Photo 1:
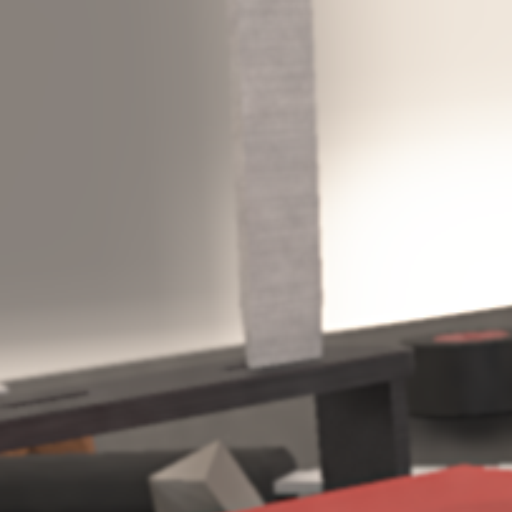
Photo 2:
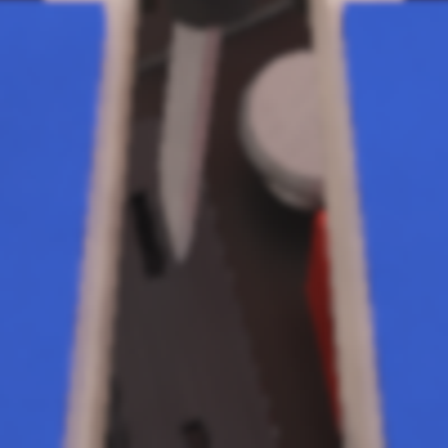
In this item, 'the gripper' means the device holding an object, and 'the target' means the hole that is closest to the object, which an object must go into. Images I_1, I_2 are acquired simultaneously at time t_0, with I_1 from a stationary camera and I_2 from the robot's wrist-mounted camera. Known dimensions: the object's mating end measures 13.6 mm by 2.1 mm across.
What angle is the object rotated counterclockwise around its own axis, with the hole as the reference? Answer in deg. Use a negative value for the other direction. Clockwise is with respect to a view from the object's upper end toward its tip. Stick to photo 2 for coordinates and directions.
-1

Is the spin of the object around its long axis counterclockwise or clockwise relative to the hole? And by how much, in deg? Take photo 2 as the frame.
1° clockwise

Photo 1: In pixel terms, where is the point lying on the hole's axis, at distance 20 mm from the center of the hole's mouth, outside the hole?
[250, 218]

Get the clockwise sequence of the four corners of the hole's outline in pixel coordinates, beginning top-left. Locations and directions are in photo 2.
[128, 194], [146, 189], [166, 272], [148, 277]

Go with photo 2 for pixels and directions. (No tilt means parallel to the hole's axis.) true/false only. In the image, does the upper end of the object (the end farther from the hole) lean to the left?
false

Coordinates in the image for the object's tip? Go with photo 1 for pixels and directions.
[285, 361]

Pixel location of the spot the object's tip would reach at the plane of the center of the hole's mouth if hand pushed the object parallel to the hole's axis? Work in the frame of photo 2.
[171, 225]

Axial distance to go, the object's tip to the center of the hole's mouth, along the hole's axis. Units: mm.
0 mm

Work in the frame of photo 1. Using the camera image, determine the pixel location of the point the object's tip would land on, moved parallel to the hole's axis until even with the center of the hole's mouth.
[285, 363]

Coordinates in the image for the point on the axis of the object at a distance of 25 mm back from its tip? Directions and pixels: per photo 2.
[182, 141]

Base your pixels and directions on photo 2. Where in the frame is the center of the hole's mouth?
[147, 232]

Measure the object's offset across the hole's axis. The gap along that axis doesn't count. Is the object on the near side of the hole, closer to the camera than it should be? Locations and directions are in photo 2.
No

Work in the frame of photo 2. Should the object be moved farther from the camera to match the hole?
No

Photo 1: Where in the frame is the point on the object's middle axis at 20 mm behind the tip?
[278, 215]

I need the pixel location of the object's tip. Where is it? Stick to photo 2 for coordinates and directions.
[171, 225]

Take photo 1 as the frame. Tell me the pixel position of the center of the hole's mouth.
[263, 363]
